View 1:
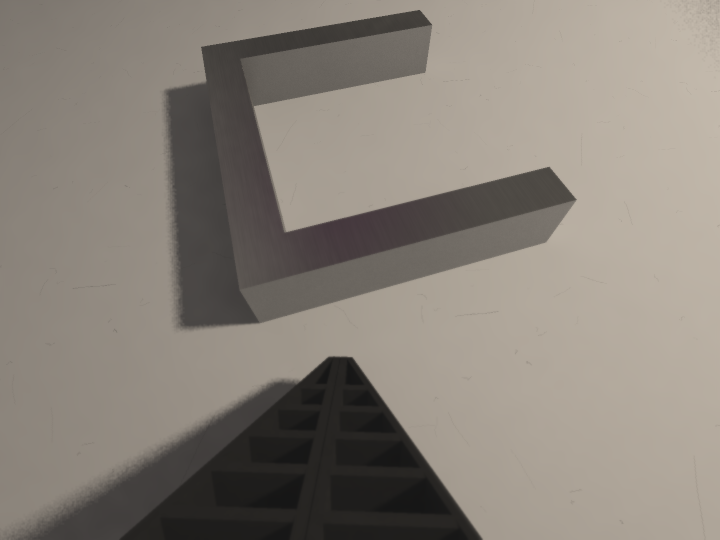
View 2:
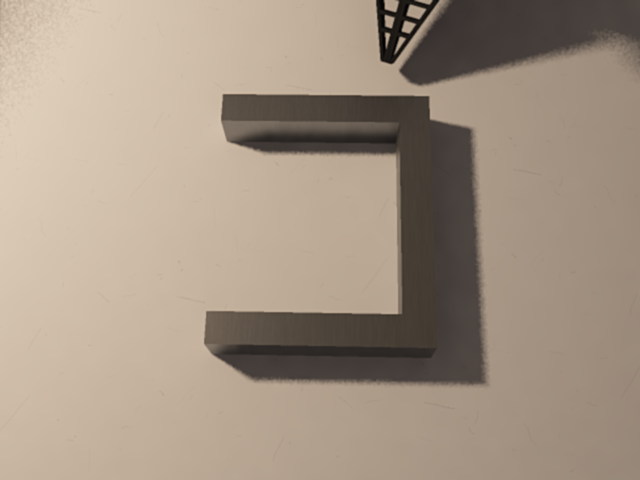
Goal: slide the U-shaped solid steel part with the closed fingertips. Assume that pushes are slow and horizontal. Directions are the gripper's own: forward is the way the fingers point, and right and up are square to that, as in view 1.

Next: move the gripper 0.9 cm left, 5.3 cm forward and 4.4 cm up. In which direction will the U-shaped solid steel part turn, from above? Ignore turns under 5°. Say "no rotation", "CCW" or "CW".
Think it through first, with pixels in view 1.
The push goes from (340, 372) to (328, 218).
In view 1, it goes mostly up.
The center of mass is at (322, 142).
The push's line passes through the center of mass.
Pushing up, through the center of mass, slides it with almost no turn.
Answer: no rotation
